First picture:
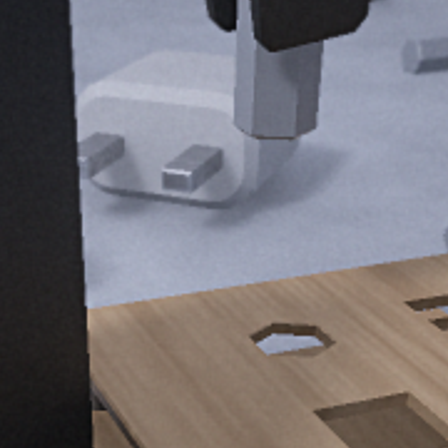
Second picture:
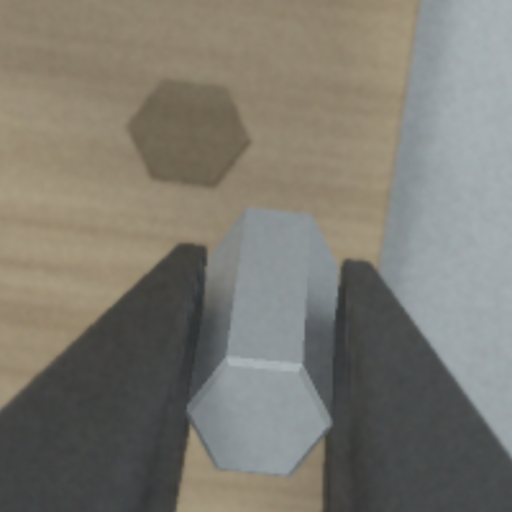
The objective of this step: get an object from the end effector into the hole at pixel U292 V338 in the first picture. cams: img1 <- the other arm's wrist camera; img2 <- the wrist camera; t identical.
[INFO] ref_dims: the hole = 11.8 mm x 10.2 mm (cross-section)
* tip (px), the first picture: (274, 130)
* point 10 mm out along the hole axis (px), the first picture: (298, 266)
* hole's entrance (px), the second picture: (188, 135)
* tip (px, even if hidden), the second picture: (274, 258)
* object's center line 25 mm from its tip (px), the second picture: (259, 413)
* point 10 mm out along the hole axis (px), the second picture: (178, 177)
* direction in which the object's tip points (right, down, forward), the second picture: [0.03, -0.39, 0.92]
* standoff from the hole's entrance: 24 mm
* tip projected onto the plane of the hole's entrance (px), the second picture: (285, 146)
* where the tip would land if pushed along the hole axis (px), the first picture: (263, 312)
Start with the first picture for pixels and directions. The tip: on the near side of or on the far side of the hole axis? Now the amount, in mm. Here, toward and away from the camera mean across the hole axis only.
far side, 8 mm
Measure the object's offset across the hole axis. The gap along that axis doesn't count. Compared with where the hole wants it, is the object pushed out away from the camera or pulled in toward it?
Pushed out
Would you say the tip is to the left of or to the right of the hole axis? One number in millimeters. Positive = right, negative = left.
-4
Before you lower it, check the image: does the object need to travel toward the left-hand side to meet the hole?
No
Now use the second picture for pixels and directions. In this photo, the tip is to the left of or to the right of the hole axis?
right
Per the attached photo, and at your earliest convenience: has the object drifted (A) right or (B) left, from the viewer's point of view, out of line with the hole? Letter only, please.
A
